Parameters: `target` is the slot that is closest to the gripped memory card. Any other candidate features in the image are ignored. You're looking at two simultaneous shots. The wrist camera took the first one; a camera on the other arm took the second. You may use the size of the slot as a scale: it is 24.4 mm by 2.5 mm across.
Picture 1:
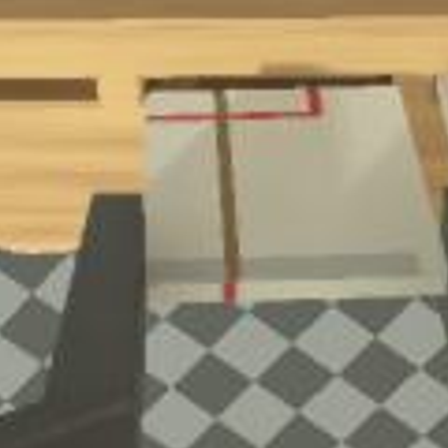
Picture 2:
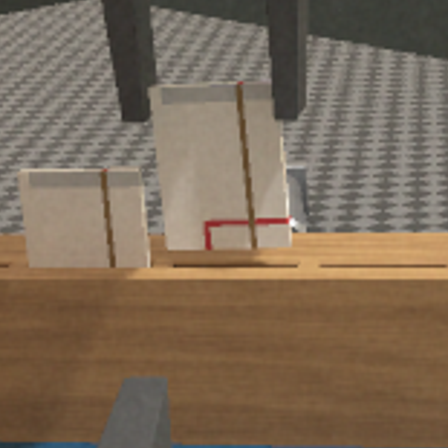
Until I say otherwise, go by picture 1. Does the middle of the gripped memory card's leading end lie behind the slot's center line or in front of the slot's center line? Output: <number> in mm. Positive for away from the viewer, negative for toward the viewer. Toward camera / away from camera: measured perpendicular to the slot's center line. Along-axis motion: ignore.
-1.1

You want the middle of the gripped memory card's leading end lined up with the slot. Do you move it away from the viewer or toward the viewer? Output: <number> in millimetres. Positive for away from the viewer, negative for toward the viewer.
1.1

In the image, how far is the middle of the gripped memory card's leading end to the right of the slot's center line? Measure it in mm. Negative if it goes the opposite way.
0.4
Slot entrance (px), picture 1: [267, 90]
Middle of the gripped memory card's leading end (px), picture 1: [272, 98]
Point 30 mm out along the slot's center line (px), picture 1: [281, 260]
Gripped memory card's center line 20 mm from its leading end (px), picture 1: [287, 208]
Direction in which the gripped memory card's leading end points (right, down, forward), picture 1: [-0.04, -0.38, 0.92]
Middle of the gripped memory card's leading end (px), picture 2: [229, 247]
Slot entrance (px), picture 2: [233, 264]
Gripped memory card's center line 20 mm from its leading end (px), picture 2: [219, 146]
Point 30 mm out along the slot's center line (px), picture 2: [221, 112]
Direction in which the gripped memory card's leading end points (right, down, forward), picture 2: [0.07, 0.96, 0.27]
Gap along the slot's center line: 3.7 mm
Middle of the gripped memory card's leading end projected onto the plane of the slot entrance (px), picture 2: [231, 266]
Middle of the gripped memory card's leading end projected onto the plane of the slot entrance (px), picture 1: [270, 80]

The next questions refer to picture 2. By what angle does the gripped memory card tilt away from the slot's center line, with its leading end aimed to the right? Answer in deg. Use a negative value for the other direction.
1.2
